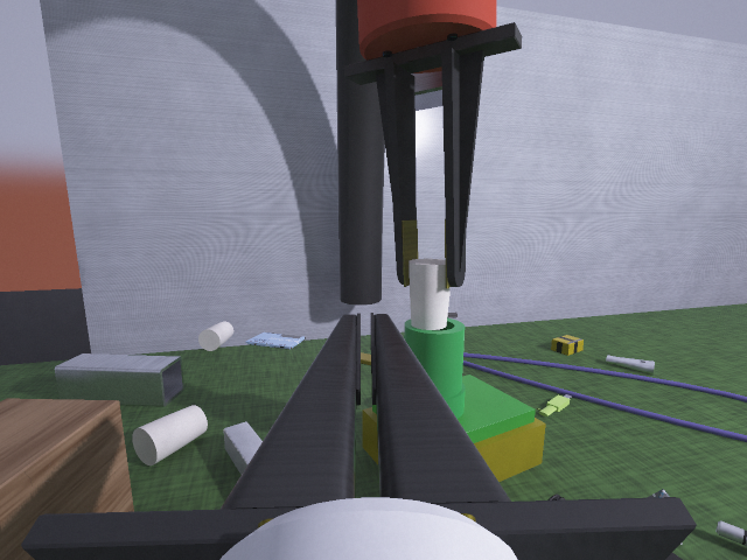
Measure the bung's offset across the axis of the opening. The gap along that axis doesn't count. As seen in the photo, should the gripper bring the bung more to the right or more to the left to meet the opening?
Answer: It should bring it more to the right.
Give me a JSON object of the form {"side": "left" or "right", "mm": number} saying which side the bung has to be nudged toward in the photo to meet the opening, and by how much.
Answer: {"side": "right", "mm": 3.2}
